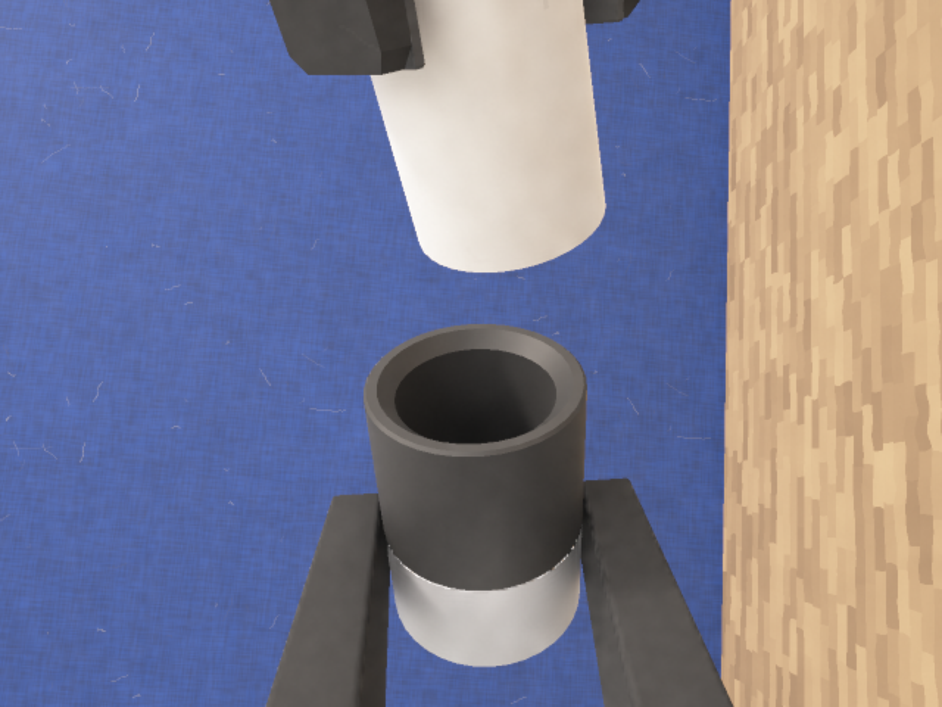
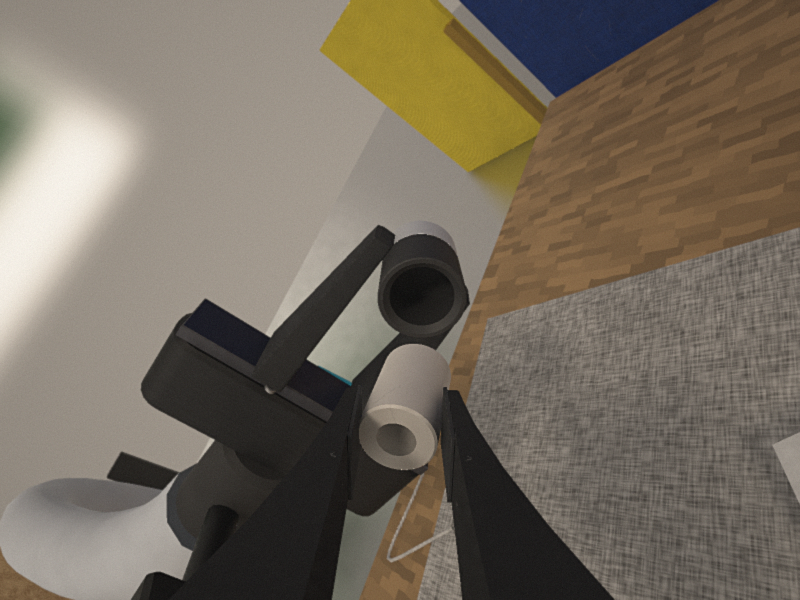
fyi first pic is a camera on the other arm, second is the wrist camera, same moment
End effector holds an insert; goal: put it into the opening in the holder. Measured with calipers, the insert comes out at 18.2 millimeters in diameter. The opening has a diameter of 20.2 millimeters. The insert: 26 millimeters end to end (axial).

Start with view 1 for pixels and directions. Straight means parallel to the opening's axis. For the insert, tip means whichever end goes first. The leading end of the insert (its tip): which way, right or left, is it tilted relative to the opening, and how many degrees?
Right, 9°

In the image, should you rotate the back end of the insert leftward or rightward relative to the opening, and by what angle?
Rightward, 9°

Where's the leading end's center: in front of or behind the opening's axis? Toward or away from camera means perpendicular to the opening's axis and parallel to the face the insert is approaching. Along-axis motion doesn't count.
in front

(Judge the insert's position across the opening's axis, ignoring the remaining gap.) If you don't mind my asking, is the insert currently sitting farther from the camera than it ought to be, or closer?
closer

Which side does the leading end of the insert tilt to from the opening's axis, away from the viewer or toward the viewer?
away

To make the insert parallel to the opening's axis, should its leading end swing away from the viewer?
no
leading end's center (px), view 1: (510, 217)
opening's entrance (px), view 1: (474, 380)
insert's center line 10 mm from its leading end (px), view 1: (490, 119)
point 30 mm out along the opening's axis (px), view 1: (460, 141)
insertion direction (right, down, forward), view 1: [0.05, 0.83, 0.55]
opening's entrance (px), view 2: (422, 299)
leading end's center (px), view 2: (417, 373)
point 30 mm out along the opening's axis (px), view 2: (424, 352)
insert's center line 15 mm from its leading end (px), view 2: (406, 408)
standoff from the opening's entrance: 25.2 mm
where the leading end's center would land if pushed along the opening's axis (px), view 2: (416, 327)
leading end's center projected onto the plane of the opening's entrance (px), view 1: (515, 422)
